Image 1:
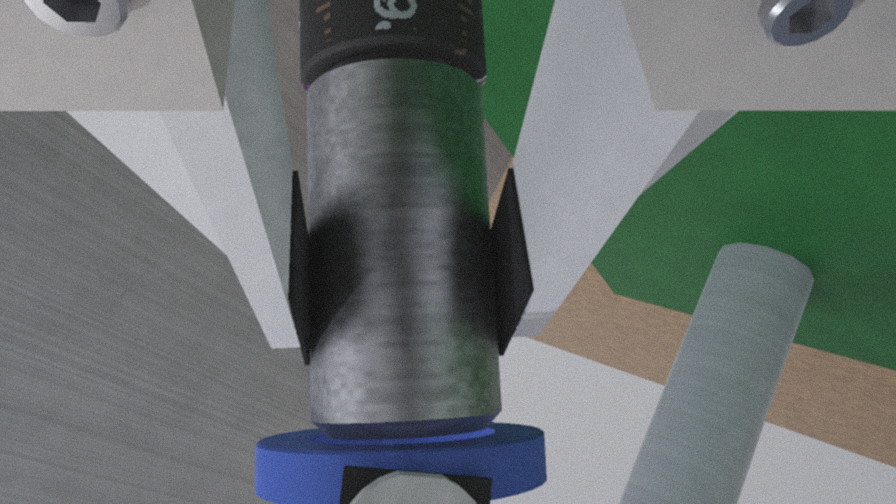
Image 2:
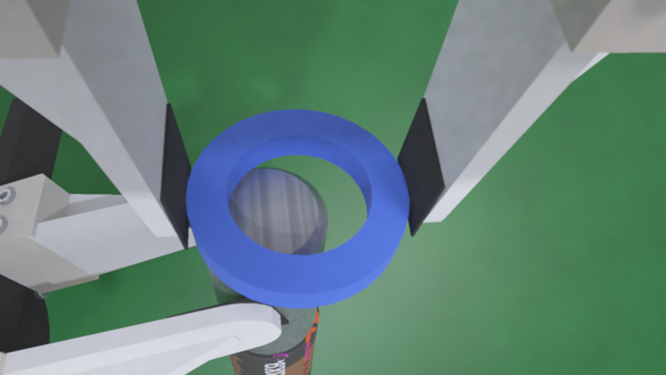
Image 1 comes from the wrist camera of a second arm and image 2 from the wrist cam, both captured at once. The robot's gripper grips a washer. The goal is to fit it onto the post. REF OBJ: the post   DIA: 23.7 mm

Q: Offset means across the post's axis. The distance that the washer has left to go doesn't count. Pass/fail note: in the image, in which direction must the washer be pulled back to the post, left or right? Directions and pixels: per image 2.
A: Left
